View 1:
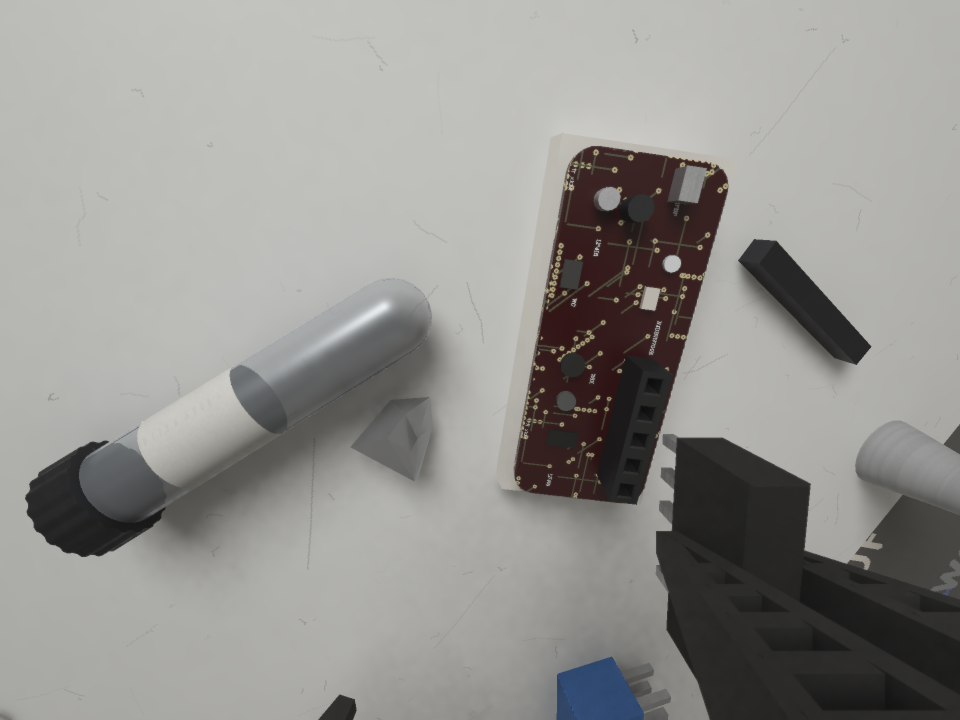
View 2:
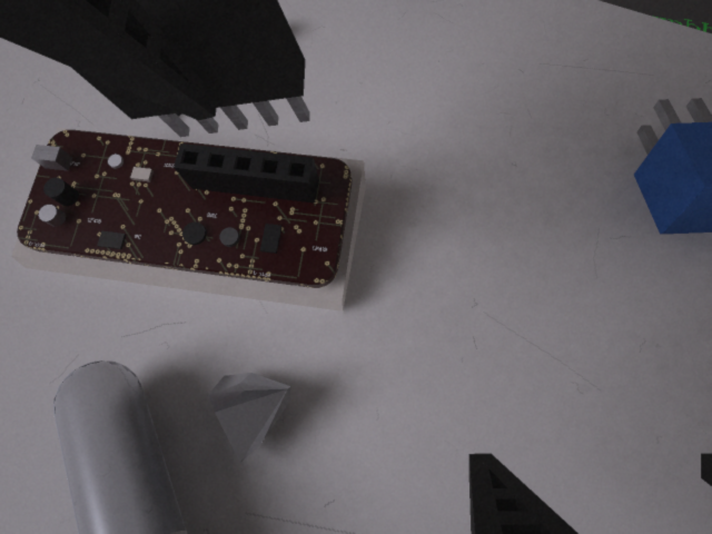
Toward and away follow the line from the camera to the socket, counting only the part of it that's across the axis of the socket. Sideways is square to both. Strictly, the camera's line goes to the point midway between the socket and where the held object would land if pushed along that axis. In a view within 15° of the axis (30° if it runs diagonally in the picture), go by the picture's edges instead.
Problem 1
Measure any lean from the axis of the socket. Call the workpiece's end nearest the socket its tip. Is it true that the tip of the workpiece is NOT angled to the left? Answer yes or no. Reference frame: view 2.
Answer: yes

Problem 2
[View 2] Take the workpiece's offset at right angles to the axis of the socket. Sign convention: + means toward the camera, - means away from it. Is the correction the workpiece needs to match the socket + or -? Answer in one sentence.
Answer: The correction is -.

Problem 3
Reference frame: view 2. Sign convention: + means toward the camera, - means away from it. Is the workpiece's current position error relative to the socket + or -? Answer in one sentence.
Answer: The error is +.

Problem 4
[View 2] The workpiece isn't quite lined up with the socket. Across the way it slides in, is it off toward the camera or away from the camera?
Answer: toward

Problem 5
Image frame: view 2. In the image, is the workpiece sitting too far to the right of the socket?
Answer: Yes

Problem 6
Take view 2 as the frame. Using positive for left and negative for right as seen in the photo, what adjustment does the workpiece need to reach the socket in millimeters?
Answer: +4.7 mm

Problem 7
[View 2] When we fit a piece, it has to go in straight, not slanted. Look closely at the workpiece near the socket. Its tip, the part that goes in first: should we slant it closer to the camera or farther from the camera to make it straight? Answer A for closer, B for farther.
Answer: B

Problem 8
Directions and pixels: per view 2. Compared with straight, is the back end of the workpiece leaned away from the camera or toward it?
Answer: Away from the camera

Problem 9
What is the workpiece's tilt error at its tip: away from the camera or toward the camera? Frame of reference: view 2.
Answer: The tip is off by 6° toward the camera.

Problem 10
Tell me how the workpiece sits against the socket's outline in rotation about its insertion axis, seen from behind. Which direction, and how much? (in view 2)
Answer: Counterclockwise, 8 degrees
